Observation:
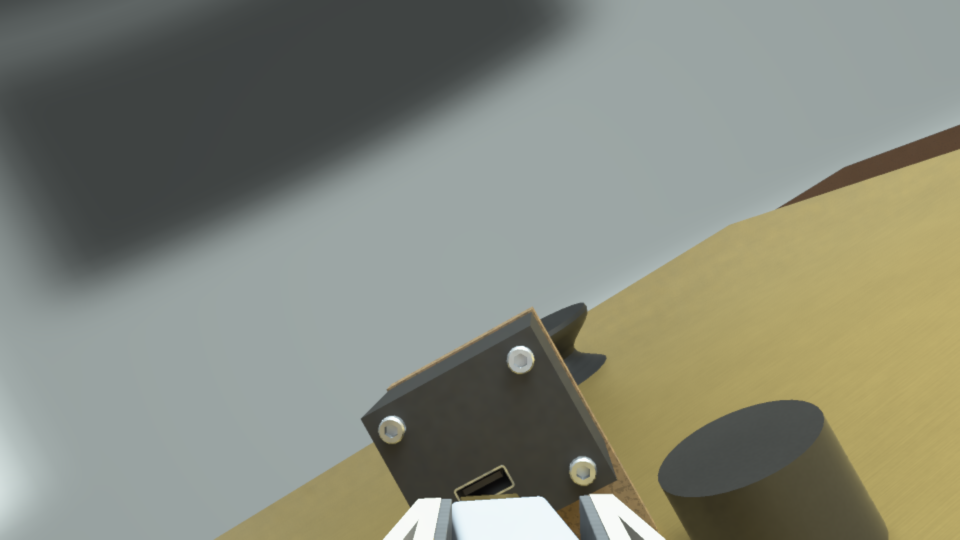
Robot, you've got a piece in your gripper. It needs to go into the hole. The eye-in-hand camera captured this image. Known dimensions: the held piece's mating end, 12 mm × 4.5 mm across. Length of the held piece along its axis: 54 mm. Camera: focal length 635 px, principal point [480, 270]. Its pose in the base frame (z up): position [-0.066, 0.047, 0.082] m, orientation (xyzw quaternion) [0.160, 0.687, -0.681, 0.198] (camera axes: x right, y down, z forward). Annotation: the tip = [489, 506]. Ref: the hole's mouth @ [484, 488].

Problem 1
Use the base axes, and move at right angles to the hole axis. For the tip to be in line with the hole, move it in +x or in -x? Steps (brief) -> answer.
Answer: Move right ≈ -1.8 mm, along [-0.76, 0.04, -0.65]
Move away from the camera ≈ 0.8 mm, along [0.65, -0.03, -0.76]
x: -1.8 × -0.76 + 0.8 × 0.65 = 1.9 mm
So: +x

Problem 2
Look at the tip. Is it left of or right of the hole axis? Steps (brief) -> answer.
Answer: Tip at [489, 506], hole at [484, 488]
Gap along the axis ≈ 10.4 mm
Pushed straight in, it lands at [492, 486]
Its miss has a component of 8.1 px right
Scale that way ≈ 4.5 px/mm
Offset = 8.1 / 4.5 = 1.8 mm
So: right

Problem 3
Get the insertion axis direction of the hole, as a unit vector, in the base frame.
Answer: [-0.05, -1.00, 0.00]

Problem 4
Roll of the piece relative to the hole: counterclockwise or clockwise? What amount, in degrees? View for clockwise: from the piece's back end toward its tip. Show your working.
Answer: Across its tip, its midline runs from [460, 507] to [517, 504]
Matched to the hole, that would run from [463, 521] to [513, 490]
So it's rolled about 28° clockwise
So: clockwise, 28°

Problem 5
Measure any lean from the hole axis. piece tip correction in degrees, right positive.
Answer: 12

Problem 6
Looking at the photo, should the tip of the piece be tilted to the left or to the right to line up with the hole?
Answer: To the right.

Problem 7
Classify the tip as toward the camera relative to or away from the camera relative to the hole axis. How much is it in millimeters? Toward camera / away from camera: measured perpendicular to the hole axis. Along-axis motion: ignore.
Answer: toward, 0.8 mm

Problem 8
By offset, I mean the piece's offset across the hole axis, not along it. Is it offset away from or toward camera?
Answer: Toward

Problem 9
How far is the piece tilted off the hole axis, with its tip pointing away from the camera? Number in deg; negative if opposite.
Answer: 9

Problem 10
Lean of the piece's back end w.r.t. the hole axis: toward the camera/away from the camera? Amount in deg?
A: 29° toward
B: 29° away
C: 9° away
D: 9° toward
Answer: D

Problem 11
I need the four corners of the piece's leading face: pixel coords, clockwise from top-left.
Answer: [459, 496], [517, 493], [517, 515], [460, 519]
